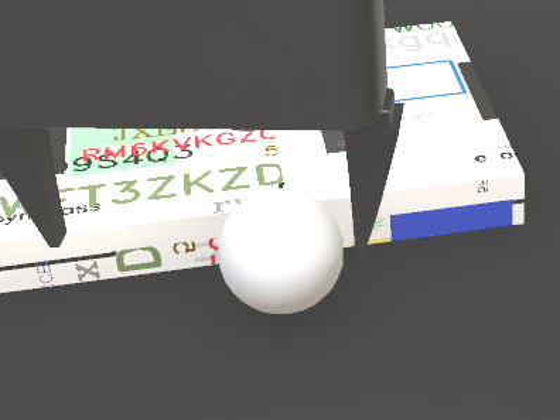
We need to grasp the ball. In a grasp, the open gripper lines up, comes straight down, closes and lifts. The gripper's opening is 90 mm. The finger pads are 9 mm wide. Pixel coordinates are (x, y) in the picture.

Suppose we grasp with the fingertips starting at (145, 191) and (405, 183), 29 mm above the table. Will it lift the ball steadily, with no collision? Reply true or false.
false
